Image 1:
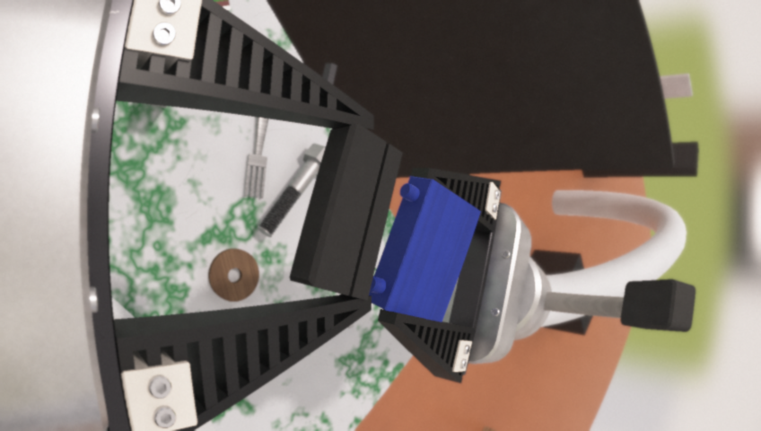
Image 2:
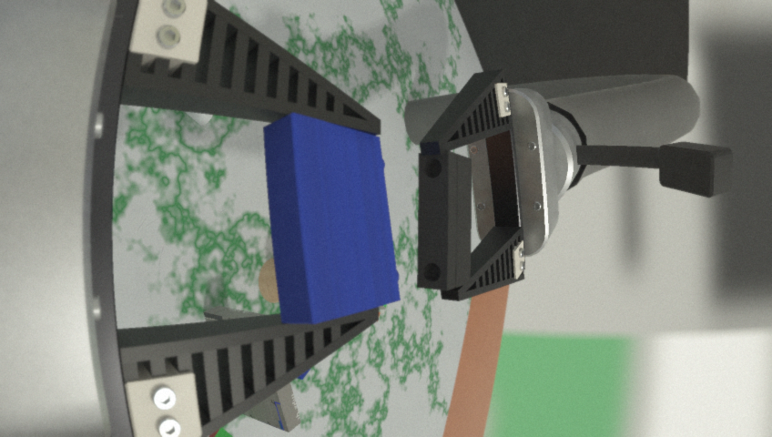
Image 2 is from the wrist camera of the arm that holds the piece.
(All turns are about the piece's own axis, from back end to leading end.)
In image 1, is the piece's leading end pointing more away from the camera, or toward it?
Toward
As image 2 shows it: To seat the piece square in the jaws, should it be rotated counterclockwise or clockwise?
Clockwise
